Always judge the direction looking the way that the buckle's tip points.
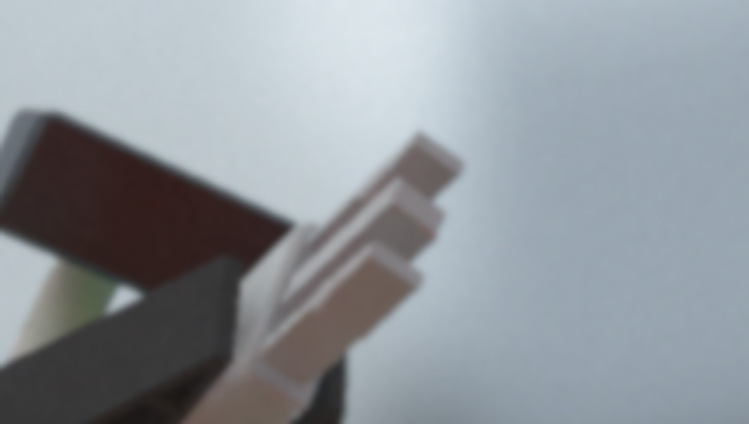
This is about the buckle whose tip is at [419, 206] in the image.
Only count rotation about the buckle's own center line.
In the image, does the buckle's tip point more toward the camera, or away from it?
toward

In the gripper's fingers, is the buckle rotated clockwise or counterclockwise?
counterclockwise
